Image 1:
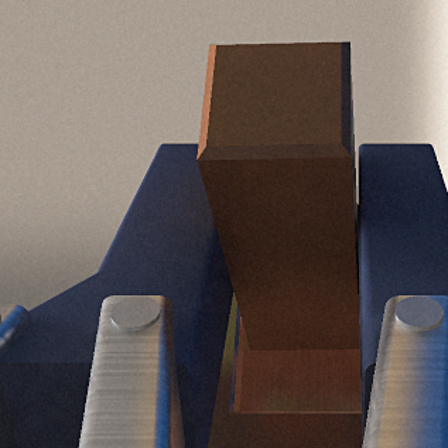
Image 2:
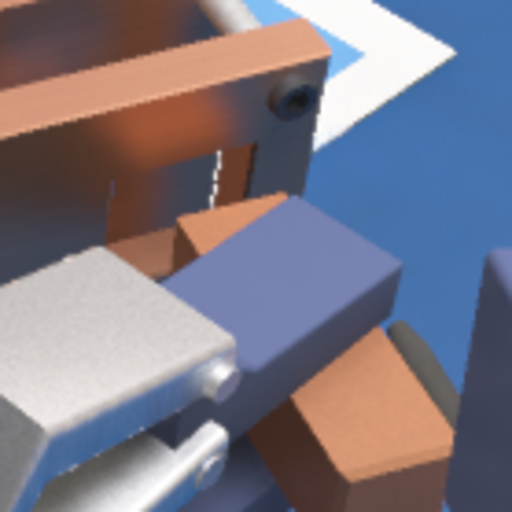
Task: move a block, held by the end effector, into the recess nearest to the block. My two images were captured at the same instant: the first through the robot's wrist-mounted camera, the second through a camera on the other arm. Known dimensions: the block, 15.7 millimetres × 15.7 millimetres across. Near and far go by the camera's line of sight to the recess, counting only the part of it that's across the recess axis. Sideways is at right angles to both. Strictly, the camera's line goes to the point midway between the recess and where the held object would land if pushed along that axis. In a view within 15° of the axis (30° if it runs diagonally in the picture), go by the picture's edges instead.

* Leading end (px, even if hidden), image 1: (307, 303)
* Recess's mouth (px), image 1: (305, 344)
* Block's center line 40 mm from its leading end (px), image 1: (283, 143)
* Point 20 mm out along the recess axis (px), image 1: (301, 277)
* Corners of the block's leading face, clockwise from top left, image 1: (263, 263), (352, 262), (353, 345), (258, 347)
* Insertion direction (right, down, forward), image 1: [0.00, 0.60, 0.80]
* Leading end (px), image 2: (221, 243)
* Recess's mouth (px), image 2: (177, 219)
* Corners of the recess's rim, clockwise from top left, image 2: (115, 182), (254, 145), (235, 253), (103, 289)
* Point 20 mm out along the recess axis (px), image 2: (244, 318)
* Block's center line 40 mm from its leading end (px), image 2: (358, 452)
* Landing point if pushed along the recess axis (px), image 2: (201, 214)
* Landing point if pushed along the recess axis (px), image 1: (308, 323)
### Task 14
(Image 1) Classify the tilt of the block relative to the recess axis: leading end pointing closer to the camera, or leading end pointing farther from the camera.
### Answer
Farther
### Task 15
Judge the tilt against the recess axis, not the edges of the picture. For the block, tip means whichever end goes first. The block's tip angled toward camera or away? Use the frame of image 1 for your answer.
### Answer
away
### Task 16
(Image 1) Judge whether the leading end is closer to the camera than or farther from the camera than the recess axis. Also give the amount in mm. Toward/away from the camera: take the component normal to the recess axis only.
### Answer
Farther, 3.6 mm
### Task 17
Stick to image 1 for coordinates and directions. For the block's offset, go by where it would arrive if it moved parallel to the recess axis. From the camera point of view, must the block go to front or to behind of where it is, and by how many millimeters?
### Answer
To front, 3.6 mm
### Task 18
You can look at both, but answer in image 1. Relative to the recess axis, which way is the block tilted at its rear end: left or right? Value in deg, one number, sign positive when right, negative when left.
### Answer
-2
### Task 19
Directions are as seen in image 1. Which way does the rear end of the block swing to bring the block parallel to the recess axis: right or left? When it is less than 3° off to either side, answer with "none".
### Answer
none
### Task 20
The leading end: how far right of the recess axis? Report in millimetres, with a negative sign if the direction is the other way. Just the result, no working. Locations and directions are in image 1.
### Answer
+0.6
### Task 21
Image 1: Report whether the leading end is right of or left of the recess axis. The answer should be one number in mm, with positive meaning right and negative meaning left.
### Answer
+0.6
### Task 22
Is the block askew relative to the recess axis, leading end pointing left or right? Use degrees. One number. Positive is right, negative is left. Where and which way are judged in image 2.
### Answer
+1
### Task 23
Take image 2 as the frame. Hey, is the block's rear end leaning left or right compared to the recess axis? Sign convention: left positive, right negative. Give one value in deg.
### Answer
+1
